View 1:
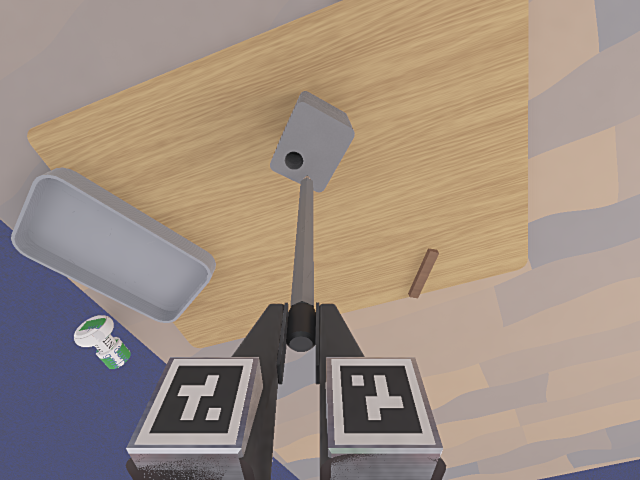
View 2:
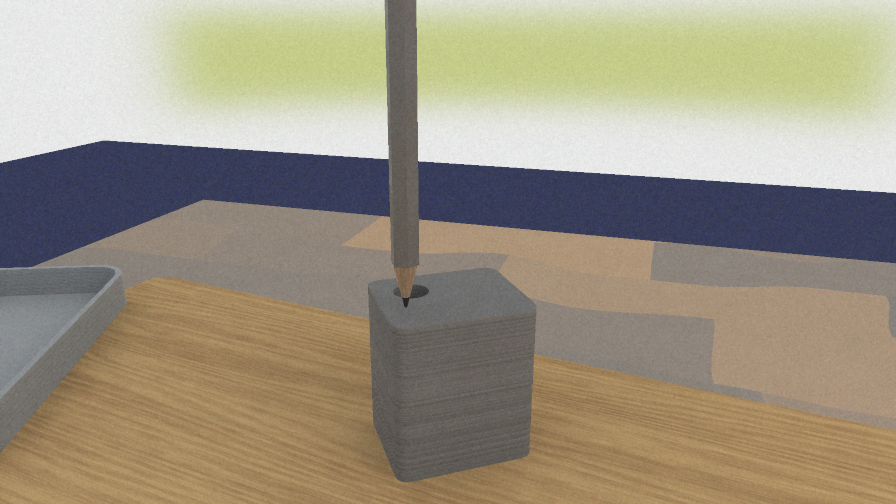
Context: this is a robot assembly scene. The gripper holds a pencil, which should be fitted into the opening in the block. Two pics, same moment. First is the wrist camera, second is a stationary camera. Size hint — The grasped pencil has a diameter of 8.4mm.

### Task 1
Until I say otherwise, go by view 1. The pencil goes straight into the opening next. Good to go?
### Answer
No. Move the pencil 9.2 mm left and 8.1 mm closer to the camera. Then slide it straight in.

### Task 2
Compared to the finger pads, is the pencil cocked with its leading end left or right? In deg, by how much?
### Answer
1° left
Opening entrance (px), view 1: [294, 160]
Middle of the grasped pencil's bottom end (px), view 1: [307, 175]
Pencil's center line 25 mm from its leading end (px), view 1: [306, 192]
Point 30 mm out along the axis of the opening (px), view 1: [290, 178]
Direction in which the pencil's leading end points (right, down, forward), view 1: [-0.02, -0.52, 0.85]
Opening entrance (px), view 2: [411, 291]
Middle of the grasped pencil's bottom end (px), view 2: [406, 306]
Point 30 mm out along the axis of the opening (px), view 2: [409, 197]
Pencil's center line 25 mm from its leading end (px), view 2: [404, 225]
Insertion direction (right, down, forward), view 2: [0.00, 0.95, 0.33]
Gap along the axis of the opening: 0.2 mm
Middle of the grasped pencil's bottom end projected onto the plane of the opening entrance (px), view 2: [406, 307]
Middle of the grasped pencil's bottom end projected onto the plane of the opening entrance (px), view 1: [307, 175]
